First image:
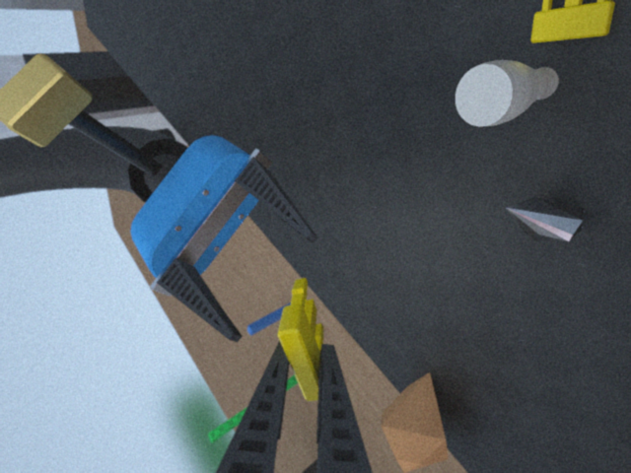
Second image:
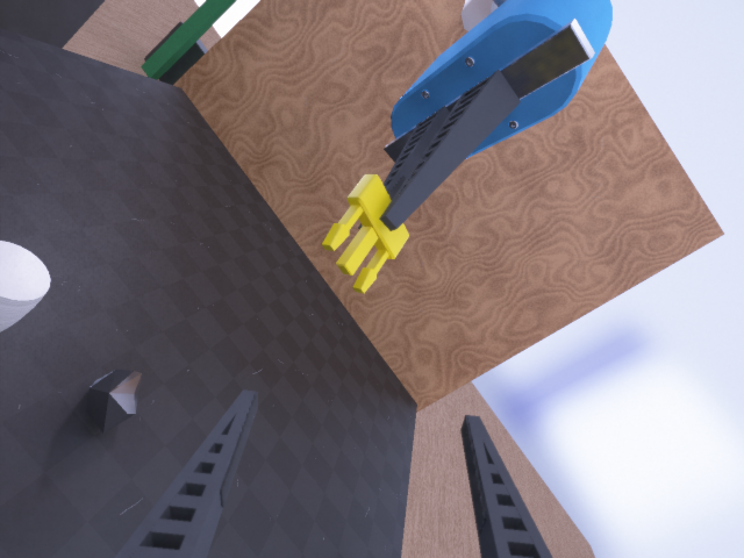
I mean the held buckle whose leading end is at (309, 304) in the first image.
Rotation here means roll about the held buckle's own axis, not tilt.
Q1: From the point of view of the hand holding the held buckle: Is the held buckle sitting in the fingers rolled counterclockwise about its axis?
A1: yes
